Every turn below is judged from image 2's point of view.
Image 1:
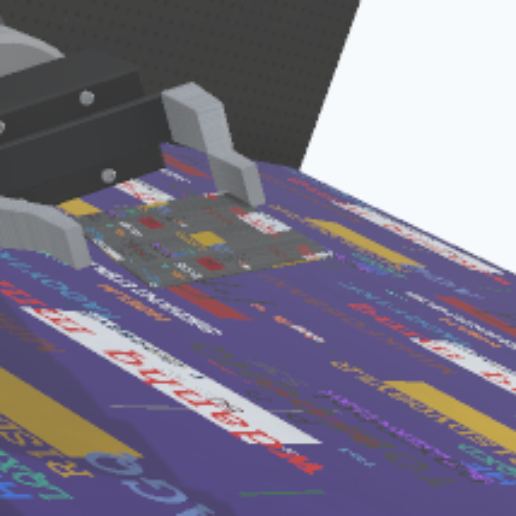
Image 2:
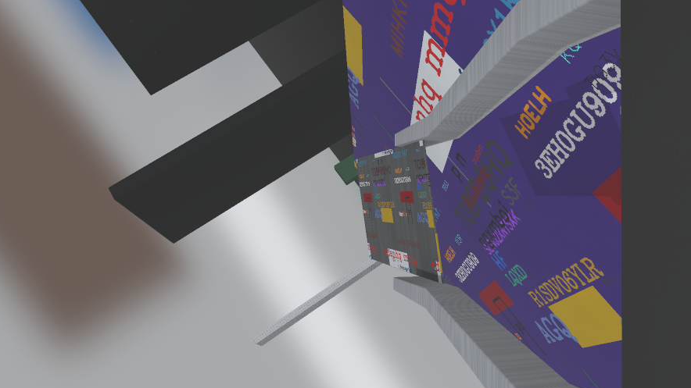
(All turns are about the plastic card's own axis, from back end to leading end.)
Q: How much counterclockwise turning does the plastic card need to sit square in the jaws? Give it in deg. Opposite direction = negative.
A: -9

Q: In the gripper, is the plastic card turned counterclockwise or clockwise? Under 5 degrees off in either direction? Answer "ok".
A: counterclockwise
